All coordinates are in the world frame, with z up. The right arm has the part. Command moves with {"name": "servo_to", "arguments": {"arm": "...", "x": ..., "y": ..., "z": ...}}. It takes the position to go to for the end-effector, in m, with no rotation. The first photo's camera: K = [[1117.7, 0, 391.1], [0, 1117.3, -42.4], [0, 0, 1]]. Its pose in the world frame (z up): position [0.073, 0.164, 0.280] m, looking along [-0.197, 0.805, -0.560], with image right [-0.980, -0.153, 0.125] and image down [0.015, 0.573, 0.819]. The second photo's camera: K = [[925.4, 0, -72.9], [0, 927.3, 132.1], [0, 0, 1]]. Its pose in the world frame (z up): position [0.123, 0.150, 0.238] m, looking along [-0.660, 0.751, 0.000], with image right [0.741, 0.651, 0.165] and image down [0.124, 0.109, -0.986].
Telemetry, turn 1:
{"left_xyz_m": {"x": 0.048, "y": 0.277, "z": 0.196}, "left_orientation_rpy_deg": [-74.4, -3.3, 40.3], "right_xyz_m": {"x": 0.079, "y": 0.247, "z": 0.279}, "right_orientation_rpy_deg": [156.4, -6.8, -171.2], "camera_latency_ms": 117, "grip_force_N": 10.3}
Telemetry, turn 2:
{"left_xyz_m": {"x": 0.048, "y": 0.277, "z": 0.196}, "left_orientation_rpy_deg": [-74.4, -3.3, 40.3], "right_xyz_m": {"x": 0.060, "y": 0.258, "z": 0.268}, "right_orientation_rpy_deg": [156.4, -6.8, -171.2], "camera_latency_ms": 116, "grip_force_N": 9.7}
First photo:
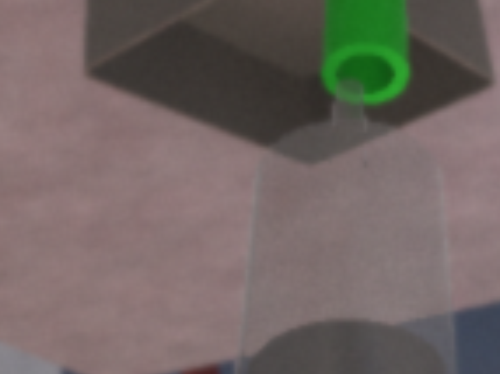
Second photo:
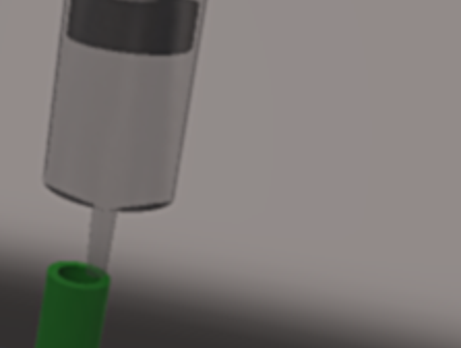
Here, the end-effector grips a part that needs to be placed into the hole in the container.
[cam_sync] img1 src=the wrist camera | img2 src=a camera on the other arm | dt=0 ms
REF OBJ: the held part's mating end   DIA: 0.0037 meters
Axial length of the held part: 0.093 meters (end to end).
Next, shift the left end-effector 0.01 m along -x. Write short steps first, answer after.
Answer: Now at {"x": 0.048, "y": 0.277, "z": 0.196}
Move by {"x": -0.010, "y": 0.000, "z": 0.000}
x: 0.048 - 0.010 = 0.038
y: 0.277 + 0.000 = 0.277
z: 0.196 + 0.000 = 0.196
=> {"name": "servo_to", "arguments": {"arm": "left", "x": 0.038, "y": 0.277, "z": 0.196}}
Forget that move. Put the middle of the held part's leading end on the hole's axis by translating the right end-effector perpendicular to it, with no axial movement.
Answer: {"name": "servo_to", "arguments": {"arm": "right", "x": 0.058, "y": 0.256, "z": 0.268}}
